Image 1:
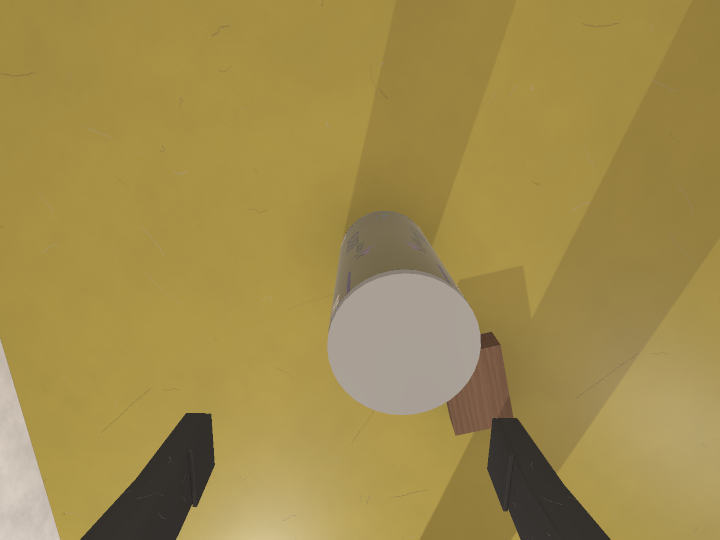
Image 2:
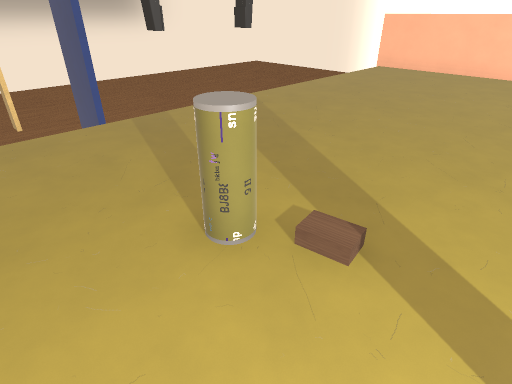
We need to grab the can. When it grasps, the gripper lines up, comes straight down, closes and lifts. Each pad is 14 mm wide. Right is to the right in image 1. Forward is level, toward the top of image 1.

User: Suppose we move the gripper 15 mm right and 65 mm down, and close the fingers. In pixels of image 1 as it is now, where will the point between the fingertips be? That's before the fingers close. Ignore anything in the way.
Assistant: [395, 335]

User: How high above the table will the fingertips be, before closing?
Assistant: 122 mm

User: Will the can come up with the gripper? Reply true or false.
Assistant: true

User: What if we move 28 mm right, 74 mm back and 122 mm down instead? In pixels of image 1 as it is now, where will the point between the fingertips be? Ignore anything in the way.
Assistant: [409, 423]

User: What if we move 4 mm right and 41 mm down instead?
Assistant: [364, 364]

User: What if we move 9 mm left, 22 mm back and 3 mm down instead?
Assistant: [317, 507]

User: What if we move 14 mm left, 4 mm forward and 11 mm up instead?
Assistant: [285, 453]

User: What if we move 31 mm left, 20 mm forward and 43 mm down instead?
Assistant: [254, 304]

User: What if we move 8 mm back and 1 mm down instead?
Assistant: [352, 466]

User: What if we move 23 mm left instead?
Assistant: [258, 441]
